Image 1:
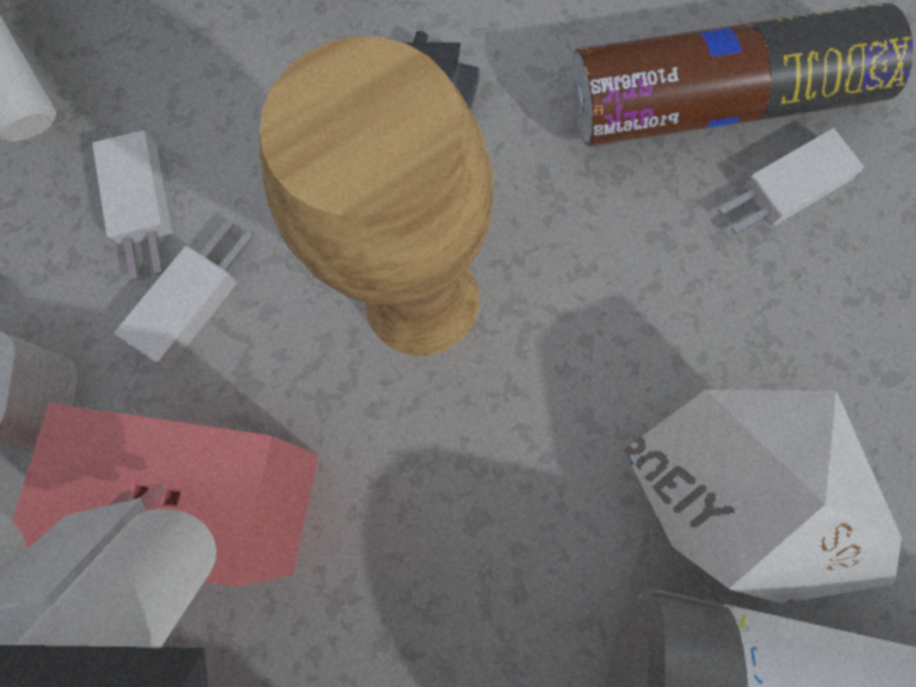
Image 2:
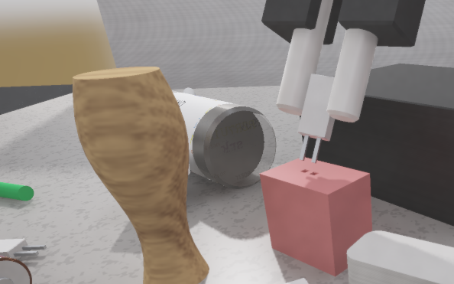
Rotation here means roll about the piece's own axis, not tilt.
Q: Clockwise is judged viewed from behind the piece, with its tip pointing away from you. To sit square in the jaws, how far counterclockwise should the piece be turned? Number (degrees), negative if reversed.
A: -15
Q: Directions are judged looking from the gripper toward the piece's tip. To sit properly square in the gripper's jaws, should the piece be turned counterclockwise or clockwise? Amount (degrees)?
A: clockwise, 15°
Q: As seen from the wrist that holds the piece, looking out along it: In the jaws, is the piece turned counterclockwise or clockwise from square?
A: counterclockwise
